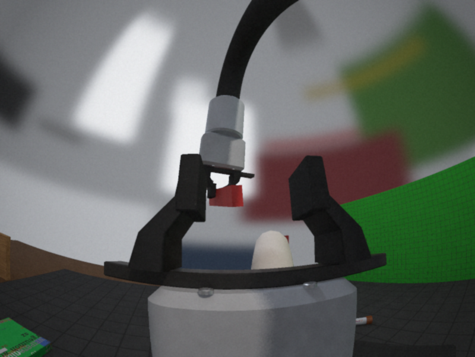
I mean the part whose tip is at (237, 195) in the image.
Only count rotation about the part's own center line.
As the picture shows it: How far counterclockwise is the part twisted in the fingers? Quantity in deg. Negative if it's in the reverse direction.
10
